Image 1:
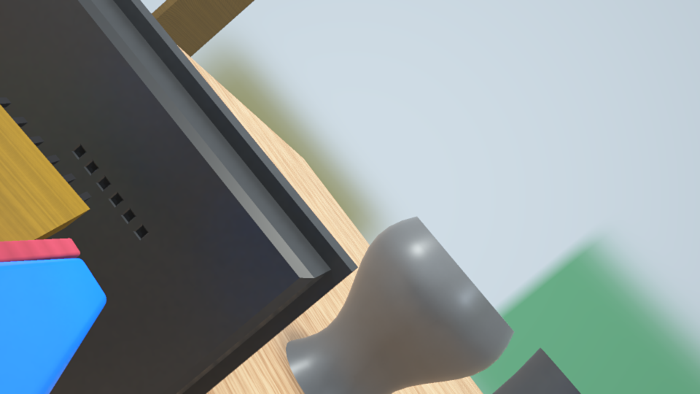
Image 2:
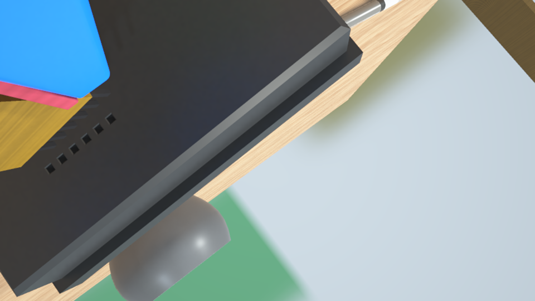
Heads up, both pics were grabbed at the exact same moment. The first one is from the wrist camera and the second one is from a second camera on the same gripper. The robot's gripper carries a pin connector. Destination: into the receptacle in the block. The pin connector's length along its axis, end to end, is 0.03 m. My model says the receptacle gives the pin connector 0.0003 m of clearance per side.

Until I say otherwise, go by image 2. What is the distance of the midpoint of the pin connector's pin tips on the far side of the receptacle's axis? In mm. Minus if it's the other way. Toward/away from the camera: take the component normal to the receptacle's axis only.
-5.1
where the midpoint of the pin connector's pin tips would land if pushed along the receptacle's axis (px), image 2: [105, 124]
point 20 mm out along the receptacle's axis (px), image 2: [16, 137]
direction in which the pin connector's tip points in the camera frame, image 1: [-0.08, -0.18, 0.98]
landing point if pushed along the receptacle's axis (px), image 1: [86, 157]
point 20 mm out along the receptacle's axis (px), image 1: [28, 183]
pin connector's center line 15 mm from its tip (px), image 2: [11, 127]

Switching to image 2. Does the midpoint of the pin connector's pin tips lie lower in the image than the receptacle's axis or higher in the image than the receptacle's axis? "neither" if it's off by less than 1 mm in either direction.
higher
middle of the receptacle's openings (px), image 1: [109, 191]
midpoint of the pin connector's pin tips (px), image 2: [79, 119]

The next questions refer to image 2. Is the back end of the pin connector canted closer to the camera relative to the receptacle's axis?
no
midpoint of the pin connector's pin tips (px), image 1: [47, 150]
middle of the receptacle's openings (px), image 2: [79, 144]
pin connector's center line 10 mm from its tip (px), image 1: [14, 157]

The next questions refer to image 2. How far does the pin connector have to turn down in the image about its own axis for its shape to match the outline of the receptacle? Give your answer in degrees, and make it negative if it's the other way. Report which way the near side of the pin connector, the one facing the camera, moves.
-4
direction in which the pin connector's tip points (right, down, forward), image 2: [0.35, -0.15, 0.93]

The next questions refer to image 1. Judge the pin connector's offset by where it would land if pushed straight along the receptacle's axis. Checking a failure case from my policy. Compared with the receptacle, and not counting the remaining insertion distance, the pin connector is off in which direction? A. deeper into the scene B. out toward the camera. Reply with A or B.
A

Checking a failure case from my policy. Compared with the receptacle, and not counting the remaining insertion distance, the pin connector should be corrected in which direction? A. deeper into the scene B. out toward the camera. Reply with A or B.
B
